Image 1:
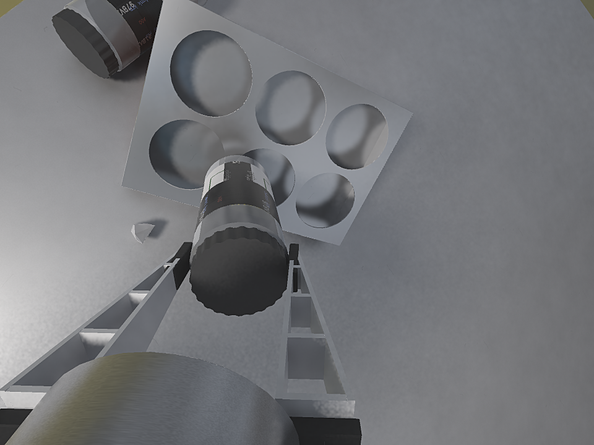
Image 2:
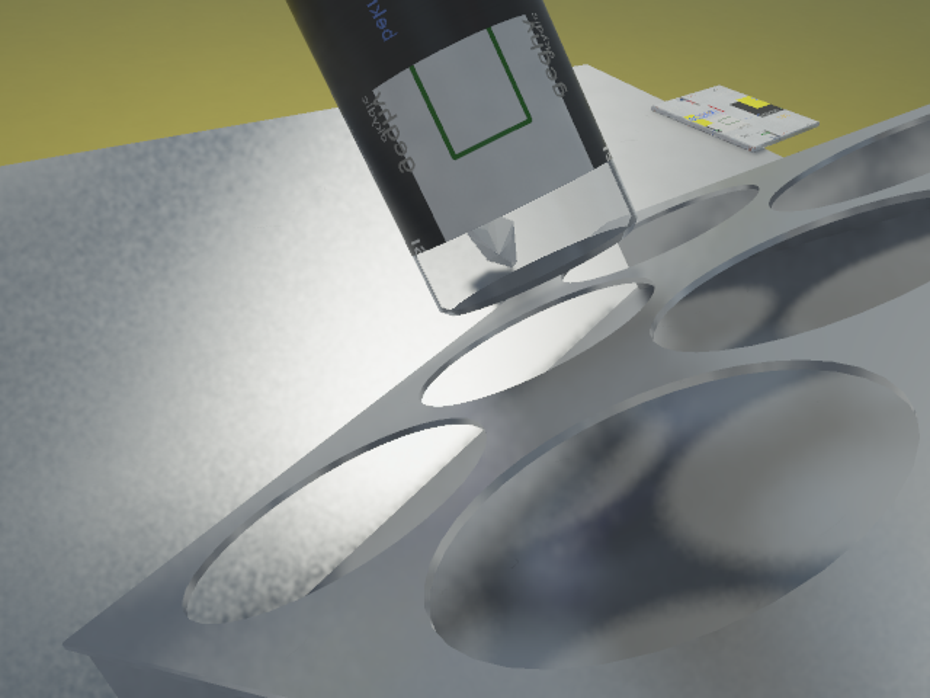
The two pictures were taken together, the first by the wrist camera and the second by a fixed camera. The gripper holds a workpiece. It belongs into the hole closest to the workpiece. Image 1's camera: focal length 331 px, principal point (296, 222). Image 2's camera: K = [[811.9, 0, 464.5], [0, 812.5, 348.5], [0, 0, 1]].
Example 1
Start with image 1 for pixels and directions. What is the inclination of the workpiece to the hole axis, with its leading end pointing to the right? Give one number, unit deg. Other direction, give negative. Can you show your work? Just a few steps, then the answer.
Leading end at (237, 185)
50 mm back along its center line: (238, 210)
If it were straight, that would be at (241, 210)
The difference has a component of 3.1 px to the left
At about 1.29 px/mm, that's 3.1 / 1.29 = 2.4 mm
Its back end leans asin(2.4 / 50) = 3° that way, so its leading end points to the right
=> 3
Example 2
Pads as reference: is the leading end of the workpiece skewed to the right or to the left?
left
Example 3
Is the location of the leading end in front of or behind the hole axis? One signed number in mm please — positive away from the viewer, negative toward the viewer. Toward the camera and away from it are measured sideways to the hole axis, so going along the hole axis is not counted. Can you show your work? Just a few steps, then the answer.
Image 1: leading end at (237, 185), hole at (262, 181)
Image 2: leading end at (539, 270), hole at (533, 338)
Let g be the gap along the axis, d the offset away from image 1's camera, and s the offset to the right in image 1
s ≈ -23.5 mm
In image 1 it looks -3.3 mm out along the axis: 0.39 g + 0.91 d + 0.09 s = -3.3
In image 2 it looks 15.7 mm out along the axis: 0.97 g + 0.04 d - 0.23 s = 15.7
Solving: g = 10.9 mm, d = -6.0 mm
=> -6.0
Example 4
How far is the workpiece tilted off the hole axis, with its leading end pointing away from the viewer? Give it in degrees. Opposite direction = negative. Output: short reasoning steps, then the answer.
If it were straight, the workpiece would be seen about 23° from end-on
It's seen about 23° from end-on
Its back end leans 23 - 23 = 0°
=> 0
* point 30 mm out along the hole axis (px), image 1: (267, 193)
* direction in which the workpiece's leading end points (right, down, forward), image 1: [-0.17, -0.49, 0.86]
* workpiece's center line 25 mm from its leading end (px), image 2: (499, 185)
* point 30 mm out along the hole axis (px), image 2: (478, 229)
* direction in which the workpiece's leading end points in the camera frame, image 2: [0.44, 0.88, 0.16]
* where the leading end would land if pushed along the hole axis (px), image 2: (556, 305)
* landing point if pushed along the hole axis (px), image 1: (236, 180)
